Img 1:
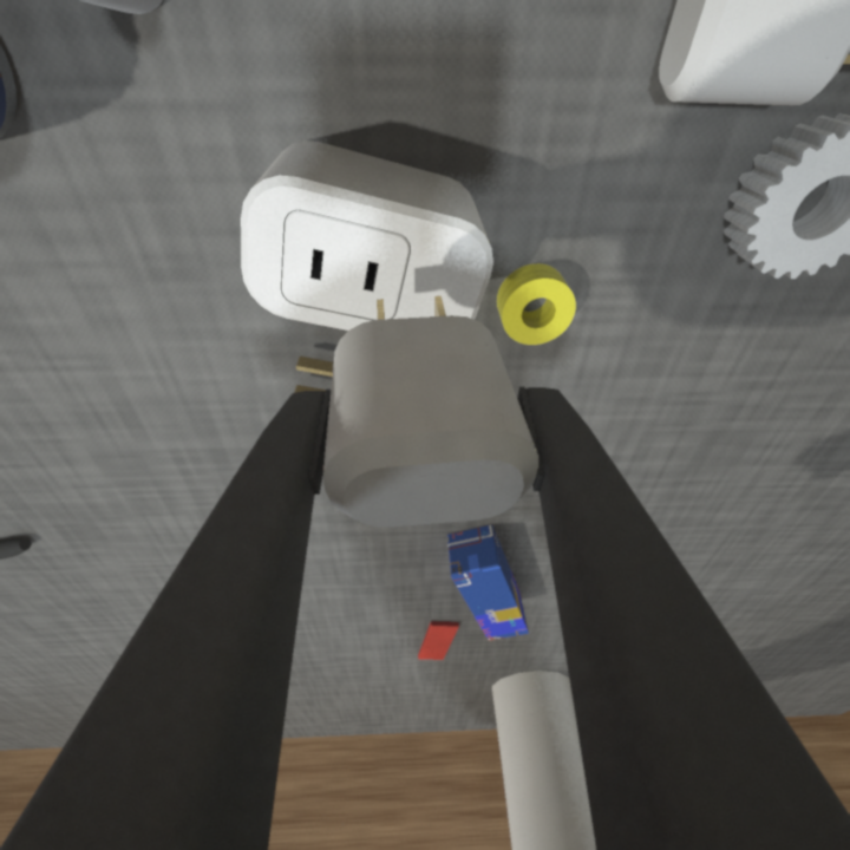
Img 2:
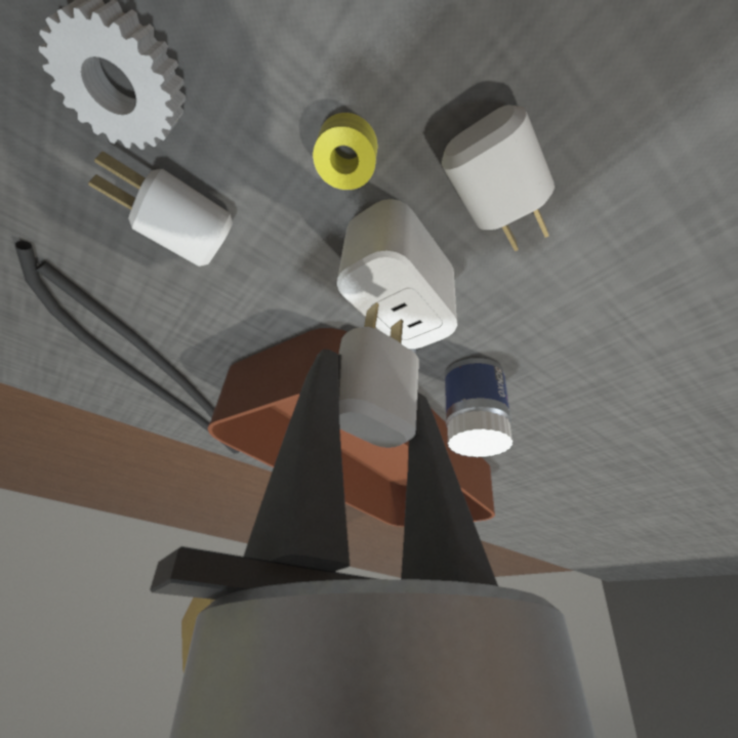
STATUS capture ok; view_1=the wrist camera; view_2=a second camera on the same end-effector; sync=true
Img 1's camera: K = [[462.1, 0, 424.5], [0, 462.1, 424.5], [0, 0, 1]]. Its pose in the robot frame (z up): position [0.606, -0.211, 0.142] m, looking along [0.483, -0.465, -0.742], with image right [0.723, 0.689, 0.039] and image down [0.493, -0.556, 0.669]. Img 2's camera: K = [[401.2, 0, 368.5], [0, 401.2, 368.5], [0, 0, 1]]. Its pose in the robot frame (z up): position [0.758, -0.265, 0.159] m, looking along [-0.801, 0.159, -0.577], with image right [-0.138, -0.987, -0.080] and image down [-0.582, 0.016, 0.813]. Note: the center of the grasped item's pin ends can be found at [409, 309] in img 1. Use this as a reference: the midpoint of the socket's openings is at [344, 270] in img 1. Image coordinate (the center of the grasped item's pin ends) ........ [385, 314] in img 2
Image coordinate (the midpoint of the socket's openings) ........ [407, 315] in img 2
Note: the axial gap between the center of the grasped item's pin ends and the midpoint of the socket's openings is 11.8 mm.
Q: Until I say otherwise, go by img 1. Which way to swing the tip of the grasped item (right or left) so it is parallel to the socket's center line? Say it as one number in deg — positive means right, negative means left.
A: 3.0
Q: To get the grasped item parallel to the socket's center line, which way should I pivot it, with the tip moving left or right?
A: right
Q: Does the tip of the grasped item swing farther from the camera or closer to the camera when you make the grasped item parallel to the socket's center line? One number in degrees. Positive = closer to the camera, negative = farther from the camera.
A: -0.1
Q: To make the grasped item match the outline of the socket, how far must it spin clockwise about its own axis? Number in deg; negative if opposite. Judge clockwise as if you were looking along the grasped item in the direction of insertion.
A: 14.9
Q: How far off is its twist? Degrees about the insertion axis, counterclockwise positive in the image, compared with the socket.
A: +14.9
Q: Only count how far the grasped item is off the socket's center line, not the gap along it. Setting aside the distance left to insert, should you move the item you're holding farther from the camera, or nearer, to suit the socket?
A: Nearer
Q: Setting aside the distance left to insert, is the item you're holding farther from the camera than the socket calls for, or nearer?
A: Farther
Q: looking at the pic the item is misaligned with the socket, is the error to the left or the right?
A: to the right
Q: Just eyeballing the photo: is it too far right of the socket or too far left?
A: It's too far right.
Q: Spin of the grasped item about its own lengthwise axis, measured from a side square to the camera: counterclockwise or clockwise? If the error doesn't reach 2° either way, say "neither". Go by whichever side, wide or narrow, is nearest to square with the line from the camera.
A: clockwise
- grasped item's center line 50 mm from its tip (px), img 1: [432, 479]
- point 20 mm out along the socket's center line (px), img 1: [335, 312]
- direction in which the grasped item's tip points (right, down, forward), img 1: [-0.09, -0.67, 0.73]
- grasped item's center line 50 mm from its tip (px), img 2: [371, 423]
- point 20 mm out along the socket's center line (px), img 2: [405, 351]
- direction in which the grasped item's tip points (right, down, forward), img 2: [0.11, -0.79, 0.61]
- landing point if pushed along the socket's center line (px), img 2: [386, 293]
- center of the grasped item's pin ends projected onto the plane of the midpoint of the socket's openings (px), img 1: [408, 286]
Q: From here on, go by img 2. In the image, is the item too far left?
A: Yes
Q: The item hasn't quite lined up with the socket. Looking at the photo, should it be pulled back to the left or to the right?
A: It should be pulled back to the right.
